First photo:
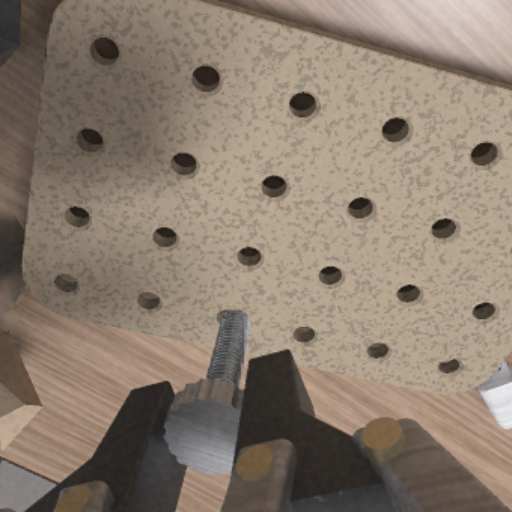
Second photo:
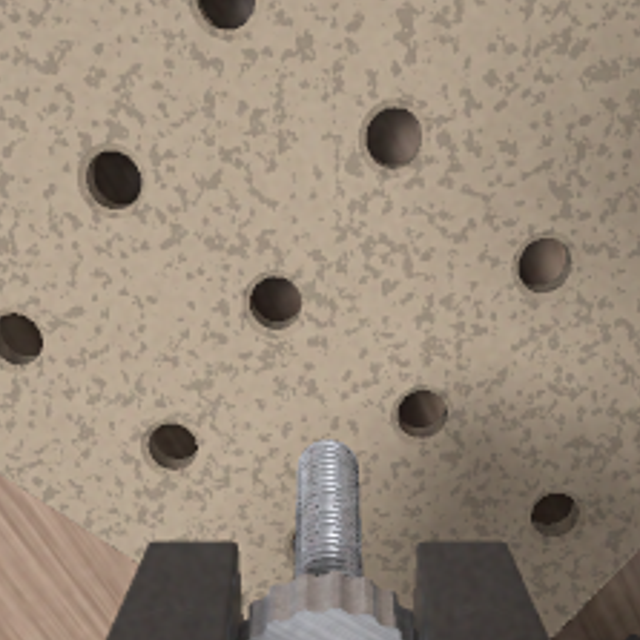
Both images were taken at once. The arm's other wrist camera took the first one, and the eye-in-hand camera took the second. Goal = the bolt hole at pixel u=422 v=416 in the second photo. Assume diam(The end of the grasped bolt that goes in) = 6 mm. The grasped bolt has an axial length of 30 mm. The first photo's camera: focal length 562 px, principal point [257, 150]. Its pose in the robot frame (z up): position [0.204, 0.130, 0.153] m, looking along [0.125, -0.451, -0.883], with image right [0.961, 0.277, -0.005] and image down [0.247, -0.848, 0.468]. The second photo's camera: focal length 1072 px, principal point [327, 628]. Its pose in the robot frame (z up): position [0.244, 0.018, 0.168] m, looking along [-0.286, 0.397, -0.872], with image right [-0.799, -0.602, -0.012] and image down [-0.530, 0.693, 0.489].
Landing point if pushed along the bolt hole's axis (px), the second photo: [332, 332]
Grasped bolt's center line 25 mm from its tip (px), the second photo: [328, 635]
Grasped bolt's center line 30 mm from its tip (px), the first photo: [210, 437]
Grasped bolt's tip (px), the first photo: [236, 321]
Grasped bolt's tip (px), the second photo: [328, 464]

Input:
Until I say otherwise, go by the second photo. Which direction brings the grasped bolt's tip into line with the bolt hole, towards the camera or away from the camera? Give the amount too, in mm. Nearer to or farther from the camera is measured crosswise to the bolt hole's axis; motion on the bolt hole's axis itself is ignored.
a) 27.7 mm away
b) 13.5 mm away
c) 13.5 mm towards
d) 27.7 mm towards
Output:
b
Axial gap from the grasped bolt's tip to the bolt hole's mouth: 51.6 mm
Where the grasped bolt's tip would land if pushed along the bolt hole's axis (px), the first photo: [243, 186]

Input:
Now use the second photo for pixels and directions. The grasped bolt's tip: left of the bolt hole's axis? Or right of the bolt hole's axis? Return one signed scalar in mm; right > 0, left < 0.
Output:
-11.4

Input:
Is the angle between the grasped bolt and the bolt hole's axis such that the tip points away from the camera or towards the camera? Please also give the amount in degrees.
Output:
Towards, 12°
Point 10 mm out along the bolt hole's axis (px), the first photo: [178, 184]
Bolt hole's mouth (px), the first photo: [183, 165]
